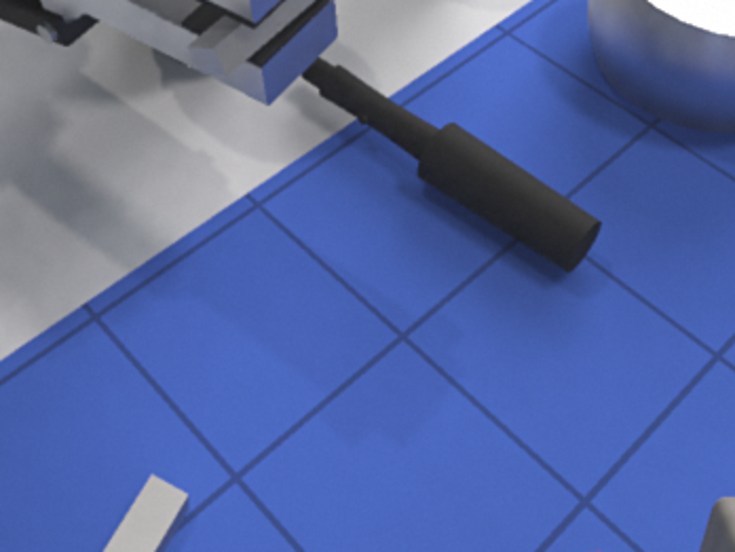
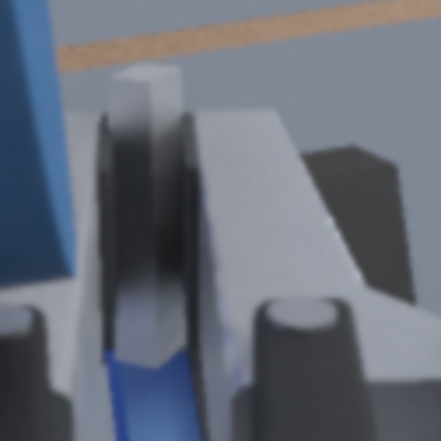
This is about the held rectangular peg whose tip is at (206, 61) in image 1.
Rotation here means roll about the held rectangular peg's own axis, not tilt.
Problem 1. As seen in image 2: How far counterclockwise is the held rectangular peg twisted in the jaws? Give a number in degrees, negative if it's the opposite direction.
-28
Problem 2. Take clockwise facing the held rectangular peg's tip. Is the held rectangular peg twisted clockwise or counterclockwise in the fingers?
Counterclockwise
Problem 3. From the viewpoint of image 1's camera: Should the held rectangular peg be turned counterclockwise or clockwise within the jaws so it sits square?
Clockwise
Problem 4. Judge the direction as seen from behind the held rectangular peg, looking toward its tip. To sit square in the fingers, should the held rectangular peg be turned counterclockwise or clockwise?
Counterclockwise
